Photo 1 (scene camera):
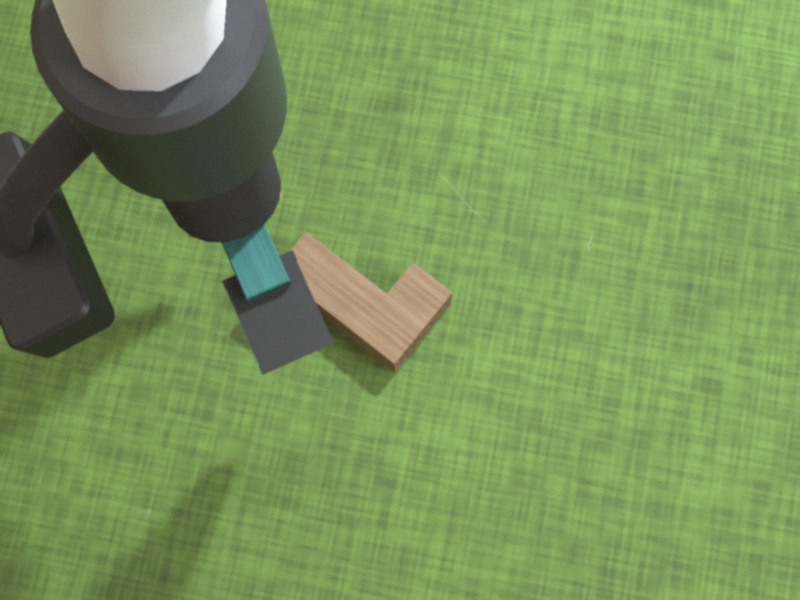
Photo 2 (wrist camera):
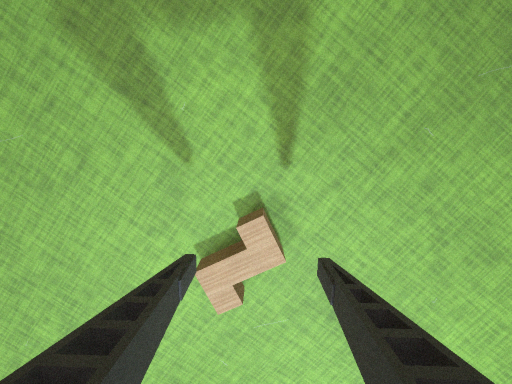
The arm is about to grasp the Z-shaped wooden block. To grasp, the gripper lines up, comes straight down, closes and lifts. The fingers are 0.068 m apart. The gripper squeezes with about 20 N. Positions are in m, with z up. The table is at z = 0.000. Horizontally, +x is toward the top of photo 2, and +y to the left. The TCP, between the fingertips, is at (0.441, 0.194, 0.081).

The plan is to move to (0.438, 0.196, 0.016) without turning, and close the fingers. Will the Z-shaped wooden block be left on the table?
No
